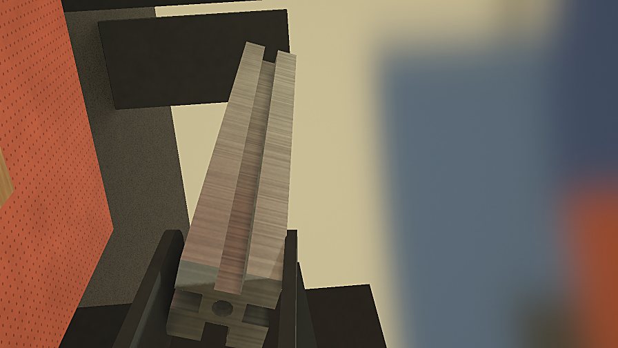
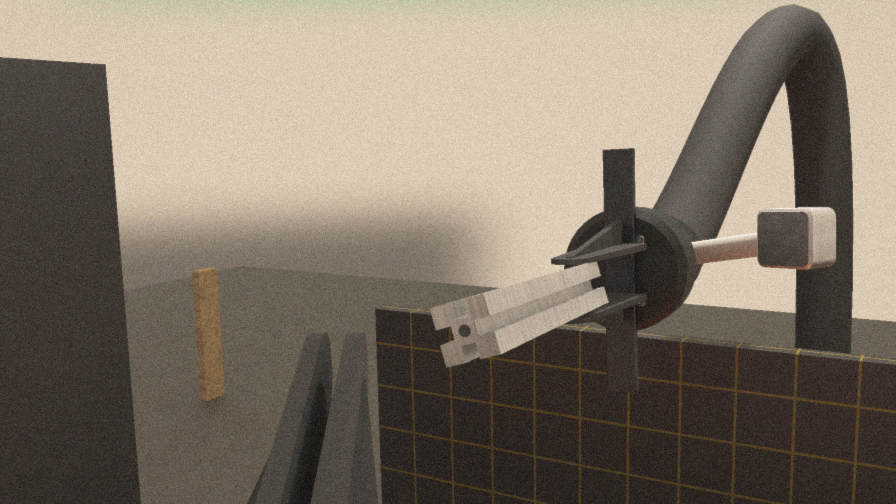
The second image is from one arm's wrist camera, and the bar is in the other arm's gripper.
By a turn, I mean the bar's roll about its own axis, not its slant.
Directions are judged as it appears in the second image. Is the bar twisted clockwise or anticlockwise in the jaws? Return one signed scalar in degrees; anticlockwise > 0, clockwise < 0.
15.7

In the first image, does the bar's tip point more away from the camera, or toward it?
away

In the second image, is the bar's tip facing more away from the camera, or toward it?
toward

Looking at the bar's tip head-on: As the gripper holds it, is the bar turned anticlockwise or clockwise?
anticlockwise
